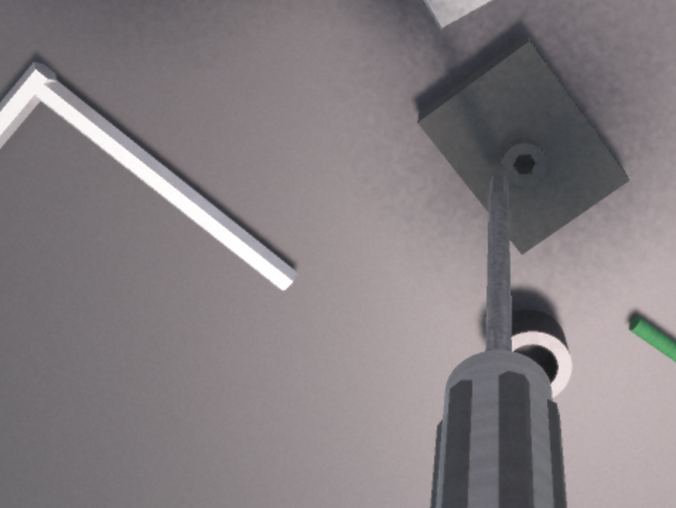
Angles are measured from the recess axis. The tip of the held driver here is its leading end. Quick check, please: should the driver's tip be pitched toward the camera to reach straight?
No

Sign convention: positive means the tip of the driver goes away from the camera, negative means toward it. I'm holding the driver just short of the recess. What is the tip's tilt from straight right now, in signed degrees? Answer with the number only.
-5.5

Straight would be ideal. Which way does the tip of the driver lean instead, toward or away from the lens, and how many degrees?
Toward the lens, 5.5°

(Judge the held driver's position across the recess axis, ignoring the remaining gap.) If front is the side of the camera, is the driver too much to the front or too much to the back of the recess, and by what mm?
Too much to the back, 1.6 mm.

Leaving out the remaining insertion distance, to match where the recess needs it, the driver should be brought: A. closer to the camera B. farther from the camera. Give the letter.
A

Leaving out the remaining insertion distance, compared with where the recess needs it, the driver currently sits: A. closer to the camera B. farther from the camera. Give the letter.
B

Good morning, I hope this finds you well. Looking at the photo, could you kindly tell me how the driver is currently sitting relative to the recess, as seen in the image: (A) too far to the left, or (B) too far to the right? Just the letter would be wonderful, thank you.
A

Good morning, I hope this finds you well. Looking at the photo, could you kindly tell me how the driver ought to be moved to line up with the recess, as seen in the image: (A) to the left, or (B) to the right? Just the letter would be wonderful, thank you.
B

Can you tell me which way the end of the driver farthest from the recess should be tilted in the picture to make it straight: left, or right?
Right
